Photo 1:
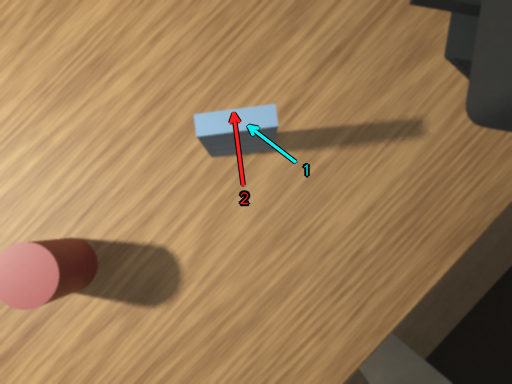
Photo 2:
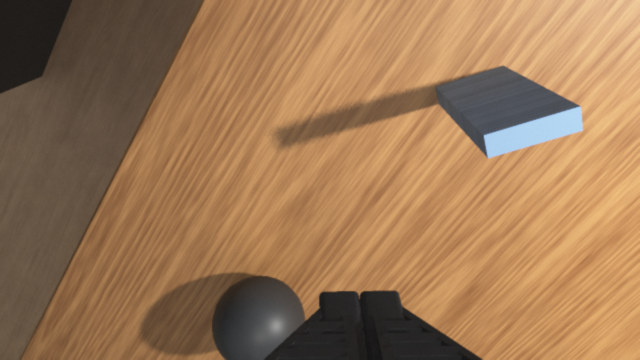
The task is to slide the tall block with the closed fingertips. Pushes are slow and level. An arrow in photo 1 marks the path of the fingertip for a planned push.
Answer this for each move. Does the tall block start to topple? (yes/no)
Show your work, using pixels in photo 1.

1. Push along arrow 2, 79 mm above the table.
Center of mass: (238, 134)
Path: (243, 184) to (233, 113)
The push is 79 mm up, and the edge of the base is 6 mm past the center of mass.
Tipping takes table friction over about 0.1, and most tables have more.
Answer: yes
